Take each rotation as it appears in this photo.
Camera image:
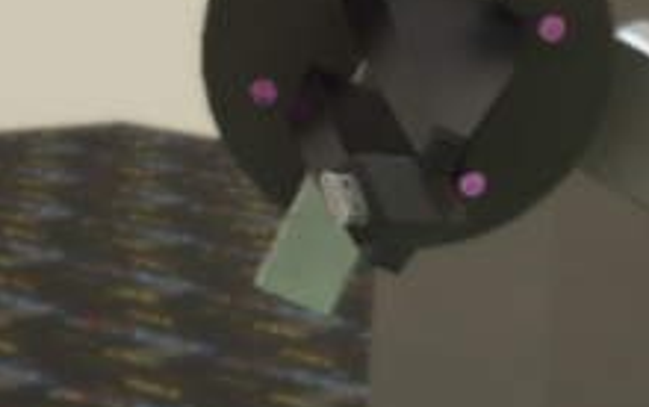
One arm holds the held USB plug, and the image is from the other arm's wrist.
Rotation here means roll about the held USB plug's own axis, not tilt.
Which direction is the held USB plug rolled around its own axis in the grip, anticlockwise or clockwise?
Clockwise

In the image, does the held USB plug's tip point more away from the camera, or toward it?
Toward
